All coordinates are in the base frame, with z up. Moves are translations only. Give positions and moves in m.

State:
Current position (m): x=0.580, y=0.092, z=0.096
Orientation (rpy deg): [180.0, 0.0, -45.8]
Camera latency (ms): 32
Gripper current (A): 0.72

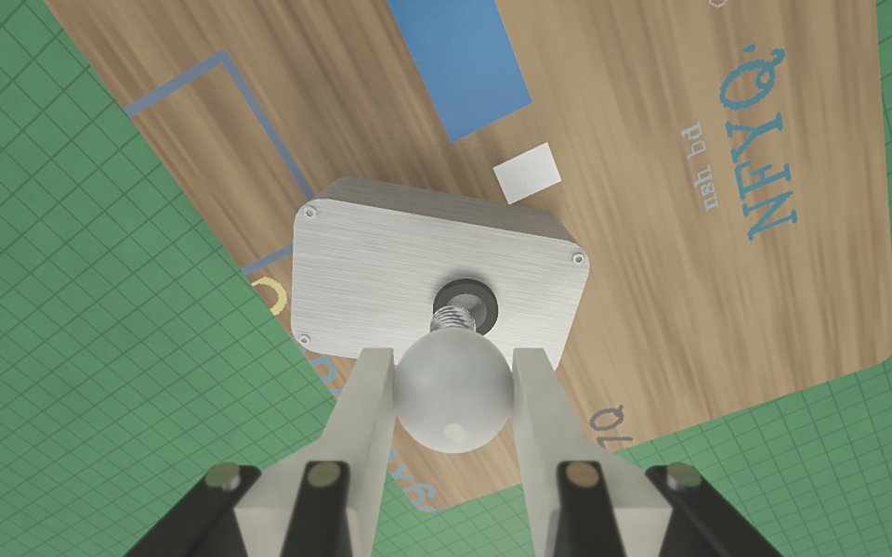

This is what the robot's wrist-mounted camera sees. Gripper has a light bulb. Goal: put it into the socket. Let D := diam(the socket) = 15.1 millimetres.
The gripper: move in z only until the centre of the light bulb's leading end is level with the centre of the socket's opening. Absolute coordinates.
x=0.580, y=0.092, z=0.074
